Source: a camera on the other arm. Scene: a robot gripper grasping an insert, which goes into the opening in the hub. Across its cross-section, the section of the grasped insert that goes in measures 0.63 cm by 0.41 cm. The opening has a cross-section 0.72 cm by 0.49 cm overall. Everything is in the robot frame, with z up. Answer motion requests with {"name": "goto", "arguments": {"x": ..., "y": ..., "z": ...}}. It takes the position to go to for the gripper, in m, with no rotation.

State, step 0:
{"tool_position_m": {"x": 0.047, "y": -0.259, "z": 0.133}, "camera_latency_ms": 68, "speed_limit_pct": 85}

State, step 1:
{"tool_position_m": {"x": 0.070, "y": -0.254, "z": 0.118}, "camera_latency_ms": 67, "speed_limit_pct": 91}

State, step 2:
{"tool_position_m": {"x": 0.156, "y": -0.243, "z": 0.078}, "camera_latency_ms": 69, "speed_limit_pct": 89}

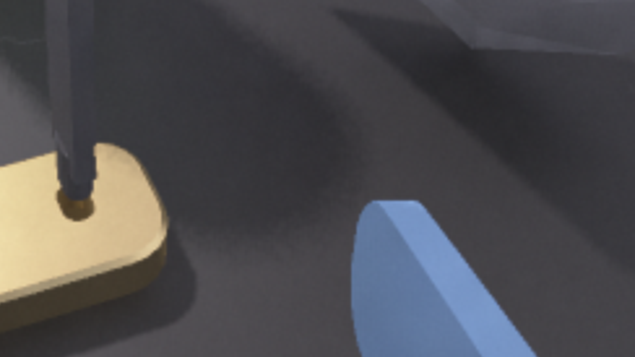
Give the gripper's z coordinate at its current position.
0.078 m
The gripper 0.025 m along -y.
{"name": "goto", "arguments": {"x": 0.156, "y": -0.268, "z": 0.078}}
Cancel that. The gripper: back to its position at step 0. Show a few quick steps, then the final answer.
Now at {"x": 0.156, "y": -0.243, "z": 0.078}
Move by {"x": -0.109, "y": -0.016, "z": 0.055}
x: 0.156 - 0.109 = 0.047
y: -0.243 - 0.016 = -0.259
z: 0.078 + 0.055 = 0.133
Answer: {"name": "goto", "arguments": {"x": 0.047, "y": -0.259, "z": 0.133}}
